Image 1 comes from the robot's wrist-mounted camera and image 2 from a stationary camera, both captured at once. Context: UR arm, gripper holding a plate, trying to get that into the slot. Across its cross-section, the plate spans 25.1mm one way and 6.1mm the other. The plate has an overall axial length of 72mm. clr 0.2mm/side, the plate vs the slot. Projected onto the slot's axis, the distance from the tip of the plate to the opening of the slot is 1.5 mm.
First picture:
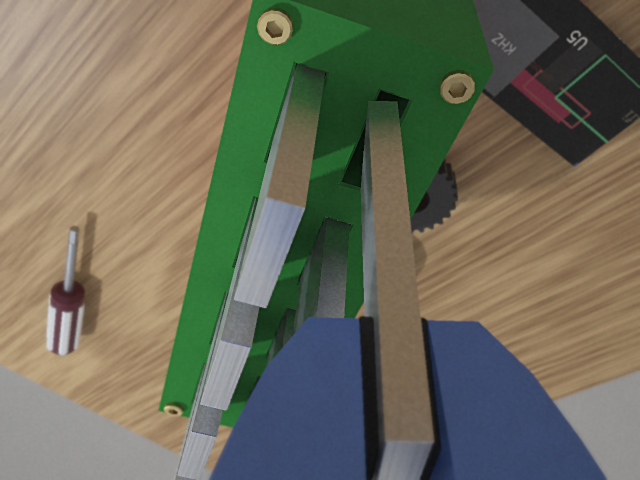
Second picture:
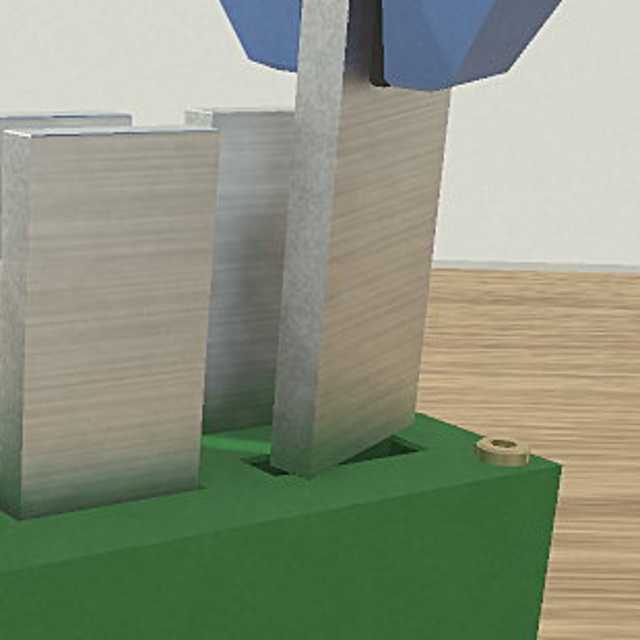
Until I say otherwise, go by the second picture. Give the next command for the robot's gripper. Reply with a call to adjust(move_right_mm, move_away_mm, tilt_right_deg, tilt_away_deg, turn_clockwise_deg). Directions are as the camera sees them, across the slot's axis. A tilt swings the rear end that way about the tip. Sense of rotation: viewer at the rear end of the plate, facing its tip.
adjust(-0.9, 0.3, 0, 6, 17)
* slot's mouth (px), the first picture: (373, 144)
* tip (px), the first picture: (377, 148)
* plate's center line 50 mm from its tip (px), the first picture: (390, 341)
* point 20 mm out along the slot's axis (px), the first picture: (372, 200)
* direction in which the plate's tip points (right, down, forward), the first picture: [0.02, -0.75, 0.66]
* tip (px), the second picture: (344, 444)
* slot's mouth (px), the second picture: (335, 454)
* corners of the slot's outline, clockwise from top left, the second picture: (244, 459), (390, 435), (424, 448), (275, 474)
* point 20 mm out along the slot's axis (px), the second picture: (350, 307)
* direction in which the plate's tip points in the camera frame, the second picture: [0.00, 0.91, 0.41]
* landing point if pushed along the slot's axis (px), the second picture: (343, 455)
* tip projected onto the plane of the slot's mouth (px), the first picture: (377, 144)
